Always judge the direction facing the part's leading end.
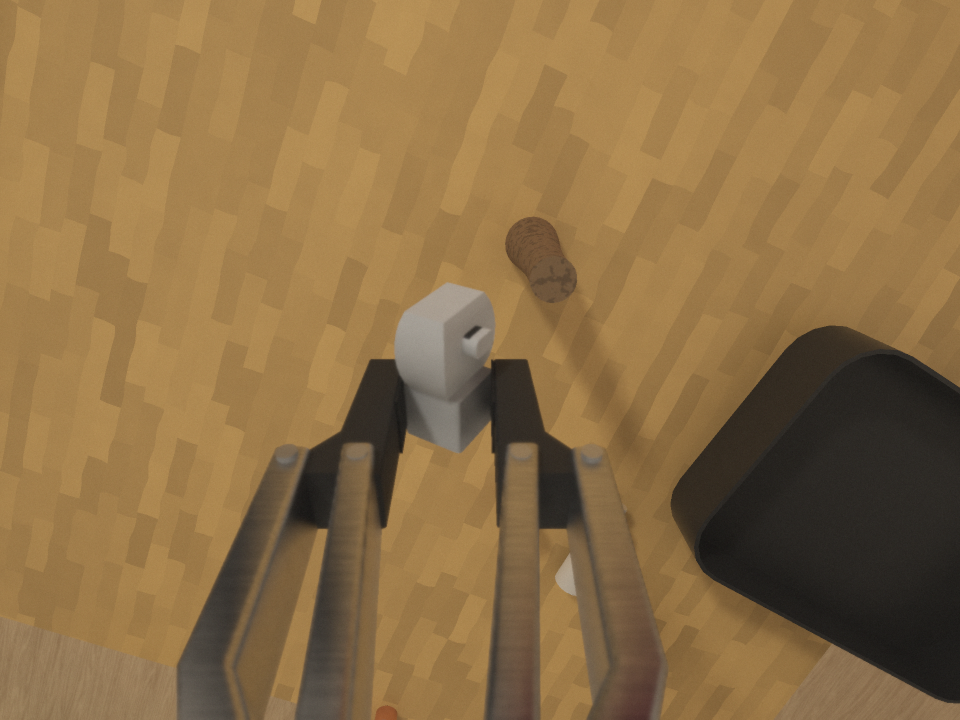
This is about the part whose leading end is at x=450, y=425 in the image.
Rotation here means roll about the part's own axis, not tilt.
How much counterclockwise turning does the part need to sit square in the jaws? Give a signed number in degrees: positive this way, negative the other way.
-30
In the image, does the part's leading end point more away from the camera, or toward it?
Away
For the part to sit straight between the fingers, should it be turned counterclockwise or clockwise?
Clockwise
